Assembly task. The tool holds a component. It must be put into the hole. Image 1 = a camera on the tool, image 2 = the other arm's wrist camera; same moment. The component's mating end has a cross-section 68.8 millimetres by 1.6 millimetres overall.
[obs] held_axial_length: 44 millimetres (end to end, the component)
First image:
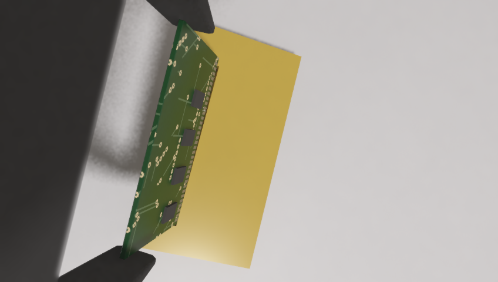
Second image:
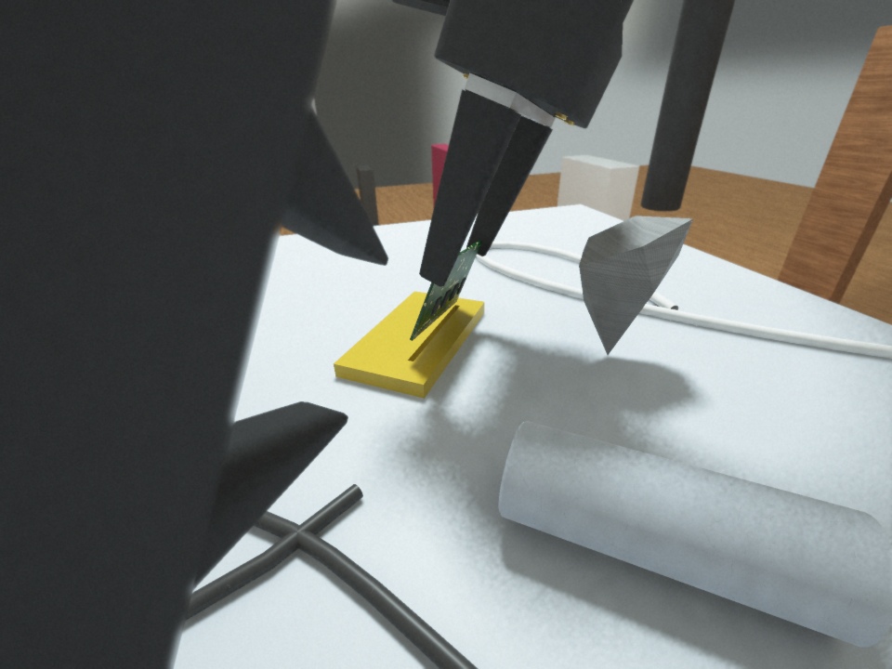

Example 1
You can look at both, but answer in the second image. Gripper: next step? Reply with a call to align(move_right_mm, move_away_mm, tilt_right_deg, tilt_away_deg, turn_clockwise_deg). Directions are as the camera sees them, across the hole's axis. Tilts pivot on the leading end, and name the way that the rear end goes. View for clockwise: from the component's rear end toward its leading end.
align(0.2, 0.6, -21, 1, 0)
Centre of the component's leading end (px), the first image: (196, 141)
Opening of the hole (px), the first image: (194, 143)
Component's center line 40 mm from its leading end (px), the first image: (156, 140)
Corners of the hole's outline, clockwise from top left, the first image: (211, 63), (219, 66), (176, 226), (167, 224)
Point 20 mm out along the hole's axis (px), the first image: (198, 141)
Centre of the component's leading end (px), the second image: (435, 318)
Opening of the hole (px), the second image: (436, 330)
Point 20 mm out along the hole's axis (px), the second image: (435, 299)
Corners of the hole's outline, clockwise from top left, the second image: (455, 304), (460, 305), (413, 361), (407, 360)
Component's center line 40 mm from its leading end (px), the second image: (460, 257)
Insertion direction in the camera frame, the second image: [0.02, 0.86, 0.50]
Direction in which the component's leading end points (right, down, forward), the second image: [-0.35, 0.81, 0.48]
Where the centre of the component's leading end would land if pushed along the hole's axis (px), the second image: (436, 330)
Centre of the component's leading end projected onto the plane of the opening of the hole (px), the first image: (194, 141)
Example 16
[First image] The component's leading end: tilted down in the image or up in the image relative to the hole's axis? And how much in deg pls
Up, 2 deg
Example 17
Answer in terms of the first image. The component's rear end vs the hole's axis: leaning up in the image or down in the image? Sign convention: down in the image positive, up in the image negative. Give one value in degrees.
2
